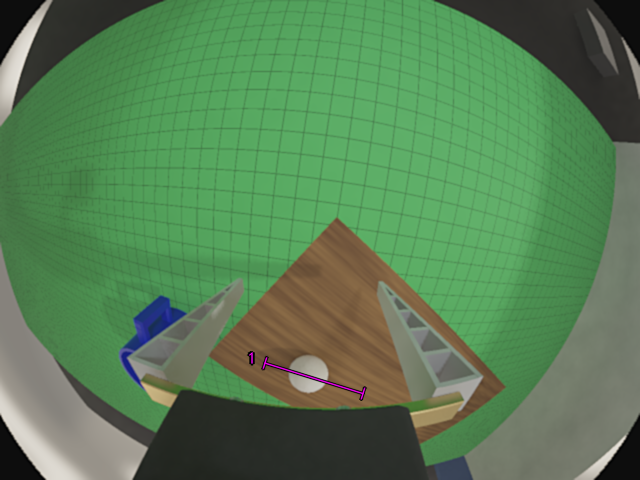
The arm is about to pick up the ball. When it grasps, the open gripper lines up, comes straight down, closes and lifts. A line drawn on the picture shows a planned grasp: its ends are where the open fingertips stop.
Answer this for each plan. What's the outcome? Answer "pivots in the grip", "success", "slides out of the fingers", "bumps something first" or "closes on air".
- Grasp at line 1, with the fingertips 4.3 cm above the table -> closes on air
